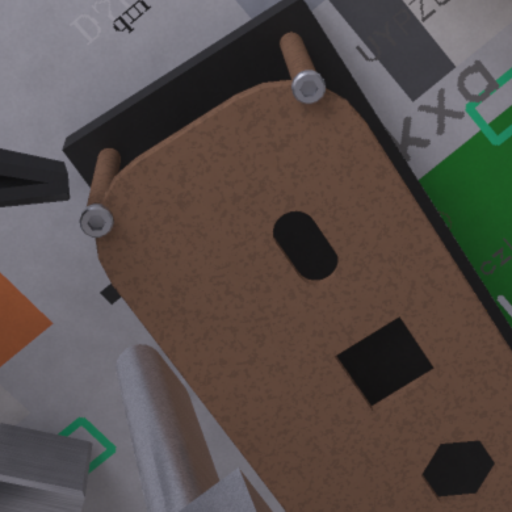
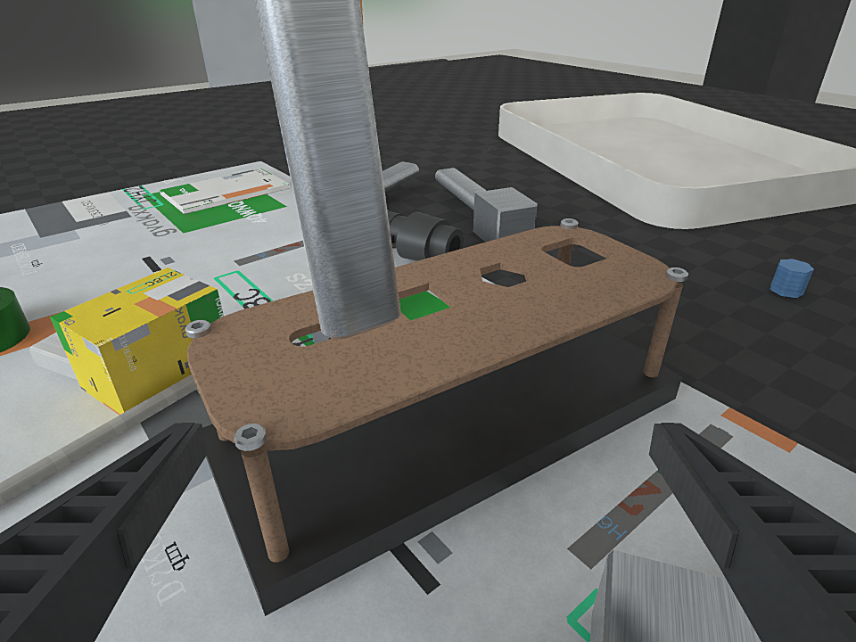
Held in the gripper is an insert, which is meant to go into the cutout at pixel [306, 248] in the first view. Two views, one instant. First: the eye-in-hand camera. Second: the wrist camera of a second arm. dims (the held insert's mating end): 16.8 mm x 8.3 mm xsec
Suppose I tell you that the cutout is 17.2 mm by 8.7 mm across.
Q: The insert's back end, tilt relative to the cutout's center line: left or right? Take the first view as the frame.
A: right

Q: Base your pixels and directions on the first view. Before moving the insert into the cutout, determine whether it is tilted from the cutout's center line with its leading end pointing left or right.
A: left

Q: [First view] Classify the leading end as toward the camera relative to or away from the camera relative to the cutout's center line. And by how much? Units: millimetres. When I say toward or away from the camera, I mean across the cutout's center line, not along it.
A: away, 14 mm

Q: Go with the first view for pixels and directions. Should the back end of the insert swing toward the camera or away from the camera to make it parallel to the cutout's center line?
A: away
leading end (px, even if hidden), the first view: (152, 381)
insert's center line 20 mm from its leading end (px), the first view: (165, 427)
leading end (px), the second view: (362, 325)
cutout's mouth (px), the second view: (320, 332)
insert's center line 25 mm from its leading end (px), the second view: (342, 202)
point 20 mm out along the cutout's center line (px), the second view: (312, 265)
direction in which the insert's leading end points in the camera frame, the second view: [0.10, 0.91, 0.41]
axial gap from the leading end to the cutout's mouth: 22 mm
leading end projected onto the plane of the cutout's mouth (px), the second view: (369, 407)
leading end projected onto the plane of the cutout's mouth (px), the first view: (155, 329)
